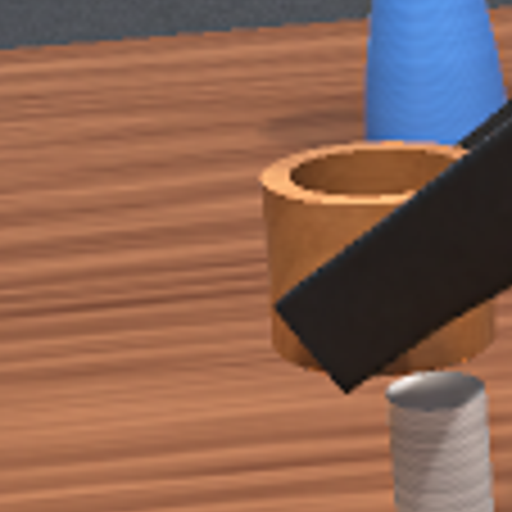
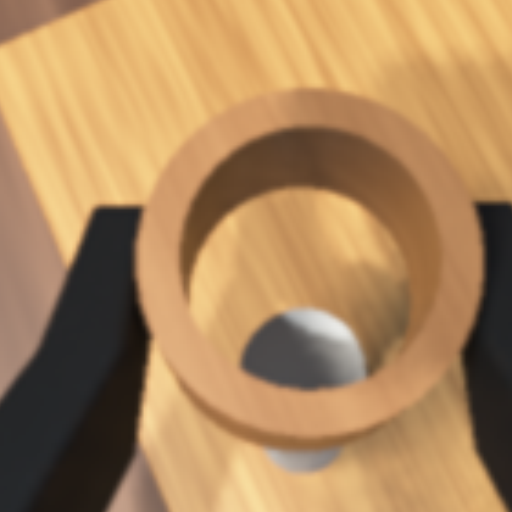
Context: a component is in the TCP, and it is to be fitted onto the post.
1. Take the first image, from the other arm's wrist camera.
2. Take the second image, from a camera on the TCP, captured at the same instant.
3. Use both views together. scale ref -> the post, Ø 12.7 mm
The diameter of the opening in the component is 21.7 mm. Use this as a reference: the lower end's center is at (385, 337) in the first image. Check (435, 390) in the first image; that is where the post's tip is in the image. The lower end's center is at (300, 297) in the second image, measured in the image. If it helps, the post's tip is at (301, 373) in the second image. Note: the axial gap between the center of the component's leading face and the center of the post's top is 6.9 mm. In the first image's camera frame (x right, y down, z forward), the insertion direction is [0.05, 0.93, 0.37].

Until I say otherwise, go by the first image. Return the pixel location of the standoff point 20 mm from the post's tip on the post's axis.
(424, 243)
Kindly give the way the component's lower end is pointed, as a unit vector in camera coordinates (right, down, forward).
[0.03, 0.94, 0.34]
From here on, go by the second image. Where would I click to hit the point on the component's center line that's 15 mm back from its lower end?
(307, 268)
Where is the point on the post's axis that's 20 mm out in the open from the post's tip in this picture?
(301, 343)
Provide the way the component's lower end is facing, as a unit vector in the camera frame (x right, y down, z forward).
[-0.06, 0.40, 0.91]
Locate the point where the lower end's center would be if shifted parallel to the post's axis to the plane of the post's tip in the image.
(301, 309)
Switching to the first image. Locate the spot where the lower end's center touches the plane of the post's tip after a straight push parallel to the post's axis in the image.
(389, 387)
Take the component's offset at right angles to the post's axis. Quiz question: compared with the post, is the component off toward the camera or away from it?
Away from it
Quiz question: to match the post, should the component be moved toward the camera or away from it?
Toward it
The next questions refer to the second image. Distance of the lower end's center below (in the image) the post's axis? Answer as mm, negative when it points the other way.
-6.3
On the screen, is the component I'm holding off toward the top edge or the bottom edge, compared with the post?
top
